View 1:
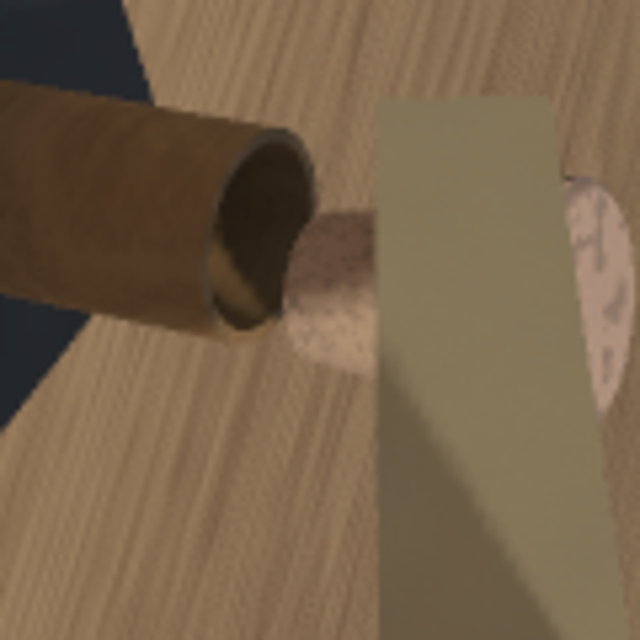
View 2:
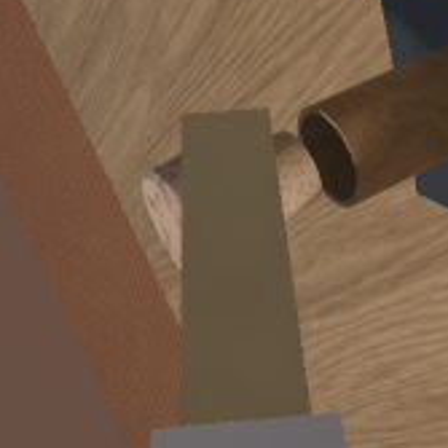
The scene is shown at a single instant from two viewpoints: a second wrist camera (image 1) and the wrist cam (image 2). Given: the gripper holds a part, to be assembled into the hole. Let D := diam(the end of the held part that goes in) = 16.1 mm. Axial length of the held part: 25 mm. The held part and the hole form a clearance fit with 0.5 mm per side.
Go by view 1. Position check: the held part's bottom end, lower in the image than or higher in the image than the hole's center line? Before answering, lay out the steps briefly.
Tip at [323, 287], hole at [261, 236]
Gap along the axis ≈ 6.9 mm
Pushed straight in, it lands at [254, 273]
Its miss has a component of 37.8 px down in the image
Scale that way ≈ 11.46 px/mm
Offset = 37.8 / 11.46 = 3.3 mm
Answer: lower
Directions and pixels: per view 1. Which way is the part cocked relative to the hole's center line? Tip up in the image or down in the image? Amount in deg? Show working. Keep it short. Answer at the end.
Tip at [323, 287]
20 mm back along its center line: [530, 307]
If it were straight, that would be at [531, 329]
The difference has a component of 21.4 px up in the image
At about 12.12 px/mm, that's 21.4 / 12.12 = 1.8 mm
Its back end leans asin(1.8 / 20) = 5° that way, so its tip points down in the image
Answer: 5 degrees down
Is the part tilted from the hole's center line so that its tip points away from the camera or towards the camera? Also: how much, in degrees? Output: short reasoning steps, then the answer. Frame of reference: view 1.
If it were straight, the part would be seen about 62° from end-on
It's seen about 60° from end-on
Its back end leans 62 - 60 = 2° towards the camera, so its tip points away from the camera
Answer: 2 degrees away
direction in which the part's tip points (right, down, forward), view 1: [-0.92, -0.03, 0.40]
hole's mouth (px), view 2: [327, 157]
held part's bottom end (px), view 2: [299, 164]
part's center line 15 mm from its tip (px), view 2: [225, 205]
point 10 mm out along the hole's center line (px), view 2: [280, 179]
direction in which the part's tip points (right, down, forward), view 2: [0.82, -0.42, 0.39]
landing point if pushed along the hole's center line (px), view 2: [332, 148]
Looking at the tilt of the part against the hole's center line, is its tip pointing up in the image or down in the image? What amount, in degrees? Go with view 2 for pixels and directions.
4 degrees up
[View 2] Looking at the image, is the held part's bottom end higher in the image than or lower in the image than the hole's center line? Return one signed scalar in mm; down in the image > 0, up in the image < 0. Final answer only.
-1.0
